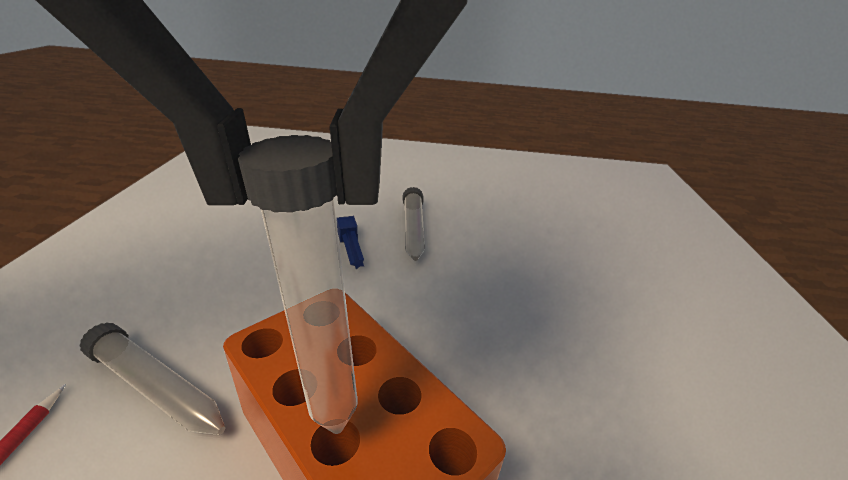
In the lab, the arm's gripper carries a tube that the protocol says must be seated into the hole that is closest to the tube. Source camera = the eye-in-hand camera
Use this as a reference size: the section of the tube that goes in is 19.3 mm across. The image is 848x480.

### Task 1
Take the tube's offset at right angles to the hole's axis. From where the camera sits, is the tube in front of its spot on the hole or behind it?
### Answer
in front
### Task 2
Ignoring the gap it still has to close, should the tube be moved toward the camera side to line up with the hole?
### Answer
No
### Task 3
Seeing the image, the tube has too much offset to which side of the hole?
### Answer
The right
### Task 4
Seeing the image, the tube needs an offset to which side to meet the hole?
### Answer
The left
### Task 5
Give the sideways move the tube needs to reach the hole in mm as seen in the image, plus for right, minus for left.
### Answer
-1 mm
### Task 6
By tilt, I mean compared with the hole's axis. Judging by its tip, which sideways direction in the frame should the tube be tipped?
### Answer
Left
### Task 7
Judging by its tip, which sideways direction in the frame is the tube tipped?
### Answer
Right
